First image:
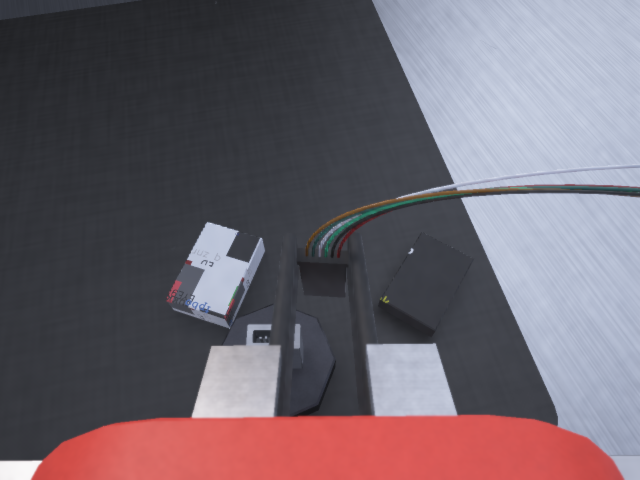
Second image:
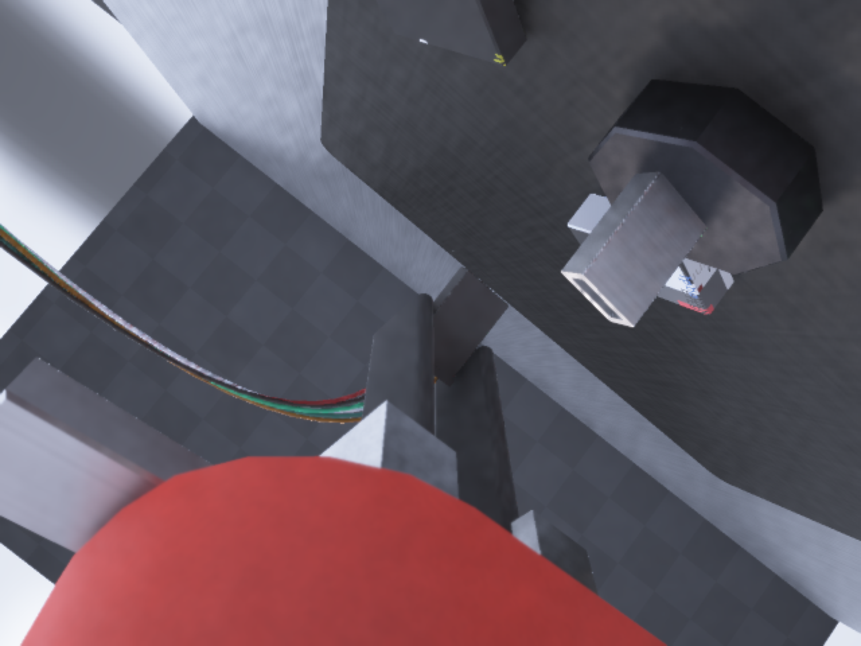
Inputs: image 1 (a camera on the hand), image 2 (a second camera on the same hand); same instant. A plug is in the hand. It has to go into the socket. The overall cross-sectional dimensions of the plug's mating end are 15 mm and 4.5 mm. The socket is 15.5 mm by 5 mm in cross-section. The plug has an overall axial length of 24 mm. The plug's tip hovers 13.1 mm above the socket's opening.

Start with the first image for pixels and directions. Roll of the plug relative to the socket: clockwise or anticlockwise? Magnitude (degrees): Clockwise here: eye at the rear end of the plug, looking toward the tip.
5° clockwise
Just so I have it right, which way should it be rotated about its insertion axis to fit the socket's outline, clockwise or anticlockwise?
Anticlockwise
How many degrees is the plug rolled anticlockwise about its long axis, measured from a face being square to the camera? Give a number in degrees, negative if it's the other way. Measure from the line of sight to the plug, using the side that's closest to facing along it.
-8
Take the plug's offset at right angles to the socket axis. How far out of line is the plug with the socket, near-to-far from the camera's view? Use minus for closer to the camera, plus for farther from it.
+9.3 mm
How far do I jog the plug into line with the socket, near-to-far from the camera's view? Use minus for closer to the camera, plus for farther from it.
-9.3 mm
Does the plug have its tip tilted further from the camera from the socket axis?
no
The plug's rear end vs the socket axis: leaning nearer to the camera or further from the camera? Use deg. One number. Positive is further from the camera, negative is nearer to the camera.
4
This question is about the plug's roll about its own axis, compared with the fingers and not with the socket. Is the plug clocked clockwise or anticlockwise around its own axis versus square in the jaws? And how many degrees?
5° clockwise
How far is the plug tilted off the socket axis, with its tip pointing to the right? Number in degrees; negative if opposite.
1
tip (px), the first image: [324, 291]
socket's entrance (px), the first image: [273, 336]
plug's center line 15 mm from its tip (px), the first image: [323, 270]
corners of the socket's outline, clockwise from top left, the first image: [253, 329], [294, 329], [294, 342], [252, 343]
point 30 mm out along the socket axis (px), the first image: [264, 307]
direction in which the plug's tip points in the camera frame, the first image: [0.04, 0.55, 0.84]
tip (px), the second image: [485, 286]
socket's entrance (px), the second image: [597, 299]
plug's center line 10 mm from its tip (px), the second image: [459, 319]
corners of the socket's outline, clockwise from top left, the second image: [570, 277], [583, 279], [623, 320], [610, 317]
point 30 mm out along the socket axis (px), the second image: [520, 400]
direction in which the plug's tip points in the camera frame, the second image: [0.61, -0.79, 0.02]
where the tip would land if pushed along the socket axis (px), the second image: [518, 244]
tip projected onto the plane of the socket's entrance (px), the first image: [324, 304]
